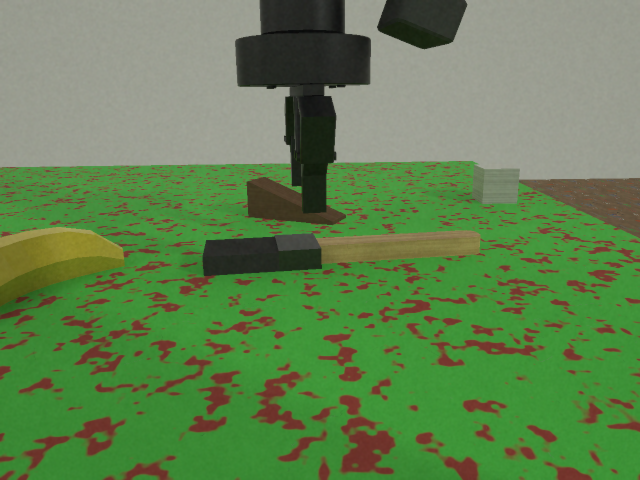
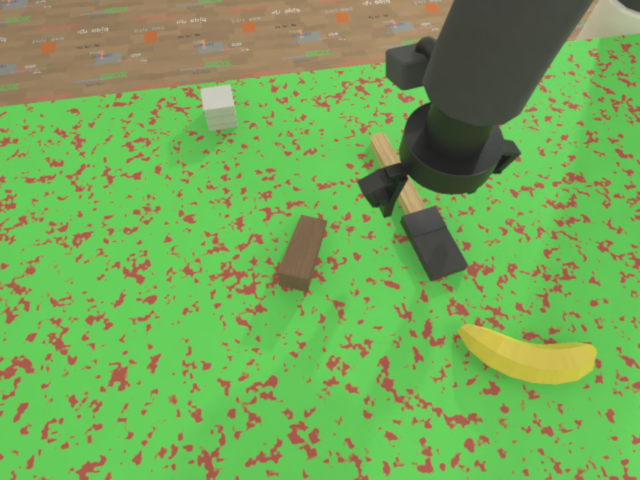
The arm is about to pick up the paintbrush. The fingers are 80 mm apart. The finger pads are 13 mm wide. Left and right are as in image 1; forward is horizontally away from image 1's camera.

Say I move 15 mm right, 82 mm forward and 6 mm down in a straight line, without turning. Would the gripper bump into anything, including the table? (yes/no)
no
